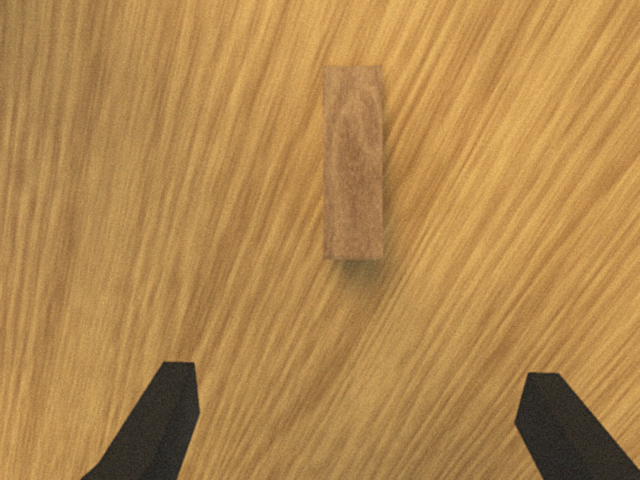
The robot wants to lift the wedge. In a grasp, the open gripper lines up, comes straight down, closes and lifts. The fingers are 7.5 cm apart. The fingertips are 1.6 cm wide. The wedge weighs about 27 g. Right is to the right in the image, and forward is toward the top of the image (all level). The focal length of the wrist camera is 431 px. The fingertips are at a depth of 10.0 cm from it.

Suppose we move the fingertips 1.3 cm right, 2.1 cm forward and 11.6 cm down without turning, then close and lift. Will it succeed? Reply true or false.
true

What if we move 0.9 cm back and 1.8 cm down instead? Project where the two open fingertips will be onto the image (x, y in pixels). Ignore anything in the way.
(219, 366) and (487, 374)

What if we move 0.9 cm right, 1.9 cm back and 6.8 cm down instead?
(273, 304) and (463, 310)

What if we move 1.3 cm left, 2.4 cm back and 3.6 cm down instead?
(197, 369) and (423, 376)

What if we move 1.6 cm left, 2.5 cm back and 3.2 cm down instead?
(183, 378) and (415, 384)
